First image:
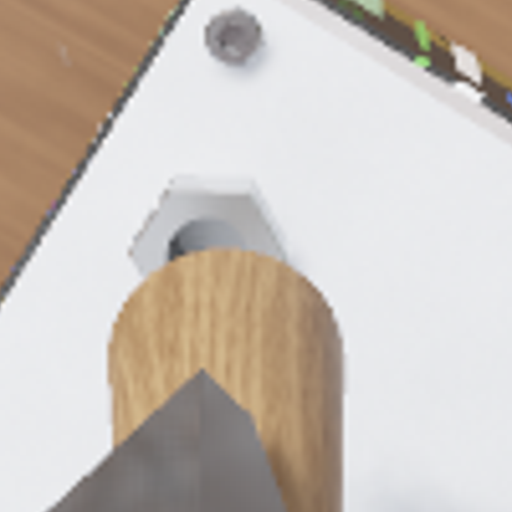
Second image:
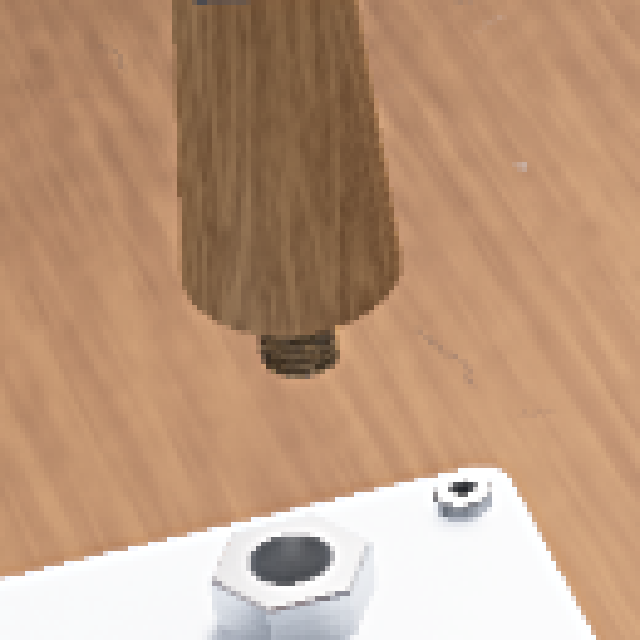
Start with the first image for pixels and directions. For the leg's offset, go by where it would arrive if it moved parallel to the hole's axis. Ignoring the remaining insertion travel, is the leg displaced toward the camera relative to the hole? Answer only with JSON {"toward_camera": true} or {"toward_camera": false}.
{"toward_camera": true}
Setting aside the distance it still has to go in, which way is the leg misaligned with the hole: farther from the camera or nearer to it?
Nearer
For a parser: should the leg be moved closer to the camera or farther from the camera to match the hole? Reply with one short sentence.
It should be moved farther from the camera.
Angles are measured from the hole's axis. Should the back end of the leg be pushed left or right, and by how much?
Left, 5°
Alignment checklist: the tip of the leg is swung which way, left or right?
left
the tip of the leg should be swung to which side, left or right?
right
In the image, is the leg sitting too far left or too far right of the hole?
Right
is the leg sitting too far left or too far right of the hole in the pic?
too far right
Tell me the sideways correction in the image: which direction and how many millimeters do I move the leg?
Left, 3 mm
